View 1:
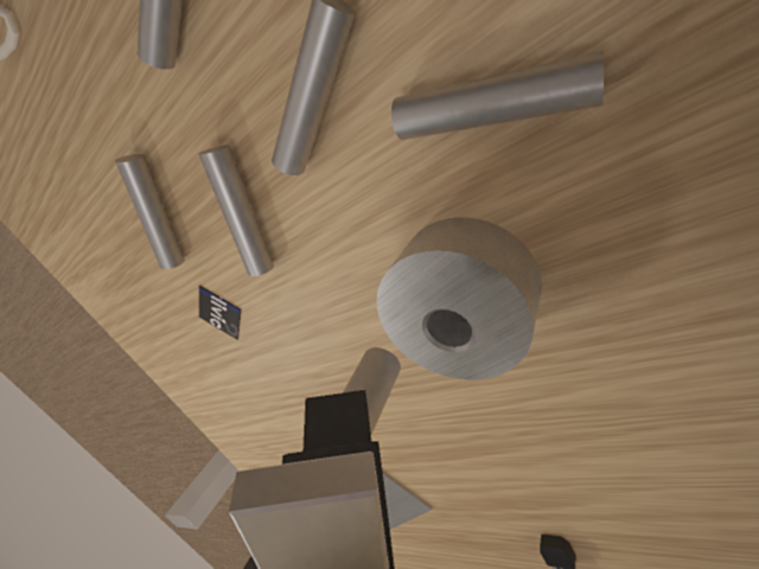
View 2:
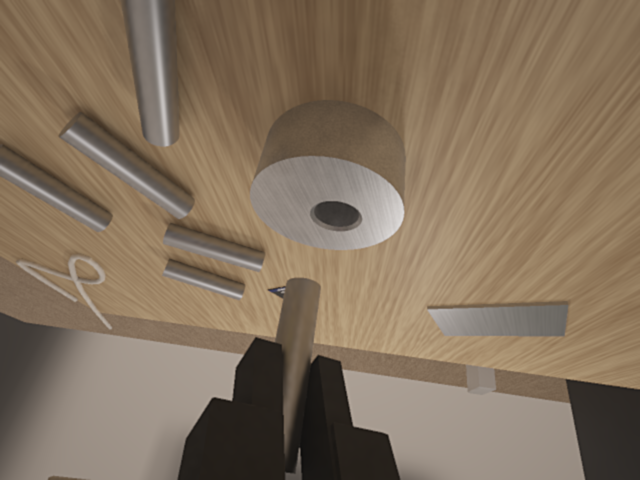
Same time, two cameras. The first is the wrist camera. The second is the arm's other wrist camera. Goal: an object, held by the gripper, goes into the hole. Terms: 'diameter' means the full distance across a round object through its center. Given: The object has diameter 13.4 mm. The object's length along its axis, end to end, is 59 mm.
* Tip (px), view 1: (382, 362)
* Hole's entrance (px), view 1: (447, 331)
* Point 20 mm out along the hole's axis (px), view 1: (431, 368)
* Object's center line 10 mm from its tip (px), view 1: (371, 384)
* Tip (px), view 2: (303, 285)
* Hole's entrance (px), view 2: (335, 217)
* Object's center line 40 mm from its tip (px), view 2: (284, 398)
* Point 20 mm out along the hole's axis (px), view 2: (328, 263)
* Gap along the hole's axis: 24.0 mm
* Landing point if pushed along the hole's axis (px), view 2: (313, 232)
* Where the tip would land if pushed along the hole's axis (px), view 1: (406, 320)

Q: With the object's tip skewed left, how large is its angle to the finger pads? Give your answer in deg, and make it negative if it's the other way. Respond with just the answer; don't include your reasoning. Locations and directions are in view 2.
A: 0

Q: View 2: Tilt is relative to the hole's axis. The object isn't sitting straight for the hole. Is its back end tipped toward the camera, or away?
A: Toward

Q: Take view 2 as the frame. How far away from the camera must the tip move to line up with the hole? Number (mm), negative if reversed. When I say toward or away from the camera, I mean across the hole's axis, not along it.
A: -14.1

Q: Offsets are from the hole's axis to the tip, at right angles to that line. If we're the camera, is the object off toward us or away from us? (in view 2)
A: away from us

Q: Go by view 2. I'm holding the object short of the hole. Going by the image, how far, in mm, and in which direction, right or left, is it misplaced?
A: 7.6 mm, left

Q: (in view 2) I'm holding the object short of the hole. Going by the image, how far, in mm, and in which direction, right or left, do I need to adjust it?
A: 7.6 mm, right
